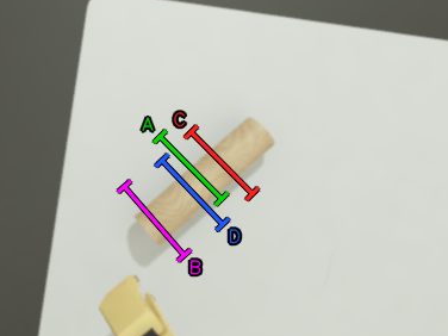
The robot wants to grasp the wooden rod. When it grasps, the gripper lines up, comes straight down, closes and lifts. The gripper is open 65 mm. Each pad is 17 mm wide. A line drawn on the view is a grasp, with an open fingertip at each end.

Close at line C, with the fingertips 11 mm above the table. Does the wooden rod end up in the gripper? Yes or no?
Yes
